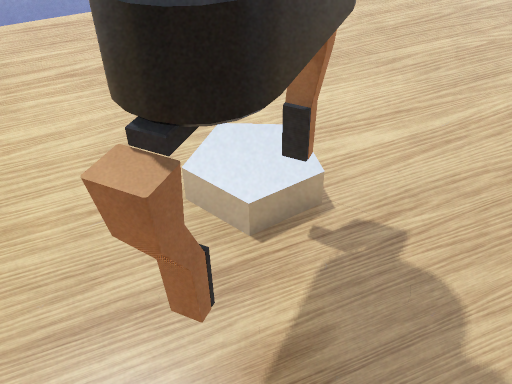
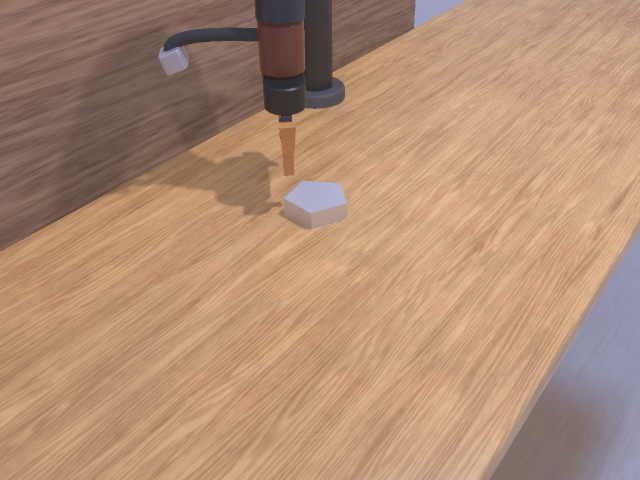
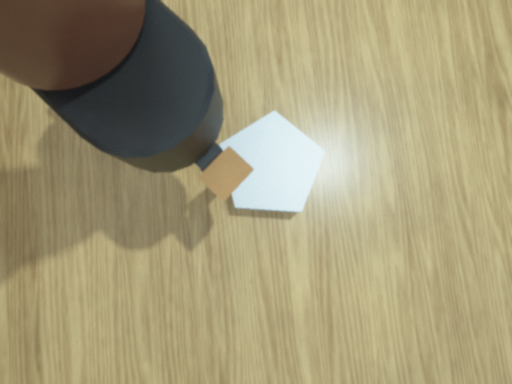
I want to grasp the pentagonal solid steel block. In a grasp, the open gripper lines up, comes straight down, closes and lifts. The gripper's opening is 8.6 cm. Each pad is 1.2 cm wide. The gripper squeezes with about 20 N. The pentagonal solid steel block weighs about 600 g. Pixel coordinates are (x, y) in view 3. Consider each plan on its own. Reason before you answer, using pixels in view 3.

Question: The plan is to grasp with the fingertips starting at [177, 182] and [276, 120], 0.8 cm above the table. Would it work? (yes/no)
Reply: Way in: a finger hits the pentagonal solid steel block at [282, 120].
Answer: no

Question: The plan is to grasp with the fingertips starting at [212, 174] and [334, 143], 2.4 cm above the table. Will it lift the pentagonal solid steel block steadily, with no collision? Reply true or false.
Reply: Way in: clear.
Between the pads: nothing. They close 0.3 cm short of it.
Answer: false
